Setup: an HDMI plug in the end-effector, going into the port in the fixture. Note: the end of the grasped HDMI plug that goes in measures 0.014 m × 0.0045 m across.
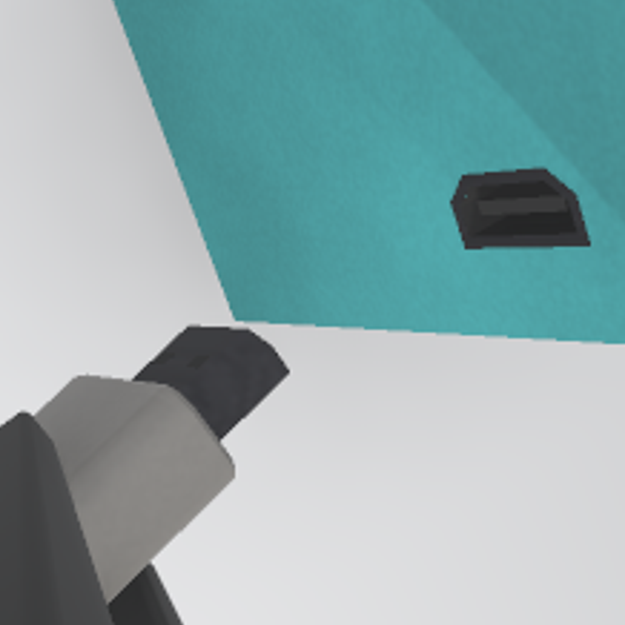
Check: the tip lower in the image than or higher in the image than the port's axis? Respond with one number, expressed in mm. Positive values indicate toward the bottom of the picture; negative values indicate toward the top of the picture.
-1.4

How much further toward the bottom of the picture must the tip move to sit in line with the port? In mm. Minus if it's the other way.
1.4

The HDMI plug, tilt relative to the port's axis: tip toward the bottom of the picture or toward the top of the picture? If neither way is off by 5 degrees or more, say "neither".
Up

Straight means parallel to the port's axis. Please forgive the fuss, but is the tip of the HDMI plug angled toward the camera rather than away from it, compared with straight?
Yes

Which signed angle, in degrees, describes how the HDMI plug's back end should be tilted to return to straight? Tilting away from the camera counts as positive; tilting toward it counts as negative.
-5°

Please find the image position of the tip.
(233, 346)

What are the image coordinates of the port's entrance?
(513, 209)

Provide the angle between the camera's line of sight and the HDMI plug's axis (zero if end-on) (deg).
70

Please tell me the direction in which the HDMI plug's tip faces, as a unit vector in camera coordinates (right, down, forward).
[0.71, -0.69, 0.16]

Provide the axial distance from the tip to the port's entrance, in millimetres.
29.1

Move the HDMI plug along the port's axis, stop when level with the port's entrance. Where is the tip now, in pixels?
(504, 196)

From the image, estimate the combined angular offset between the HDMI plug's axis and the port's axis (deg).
15
